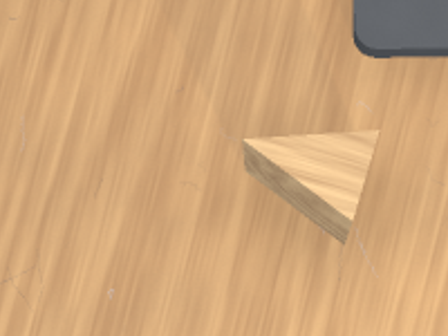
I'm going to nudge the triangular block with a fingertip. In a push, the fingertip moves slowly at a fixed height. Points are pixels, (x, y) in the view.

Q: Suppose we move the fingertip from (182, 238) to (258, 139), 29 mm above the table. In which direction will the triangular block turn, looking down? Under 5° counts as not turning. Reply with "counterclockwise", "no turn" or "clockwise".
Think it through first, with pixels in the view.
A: In the view, it goes mostly up.
The center of mass is at (322, 179). Projected to the push's height, it's at (323, 172).
The push's line passes left of the center of mass.
Pushing up, left of the center of mass, turns it clockwise.
Answer: clockwise
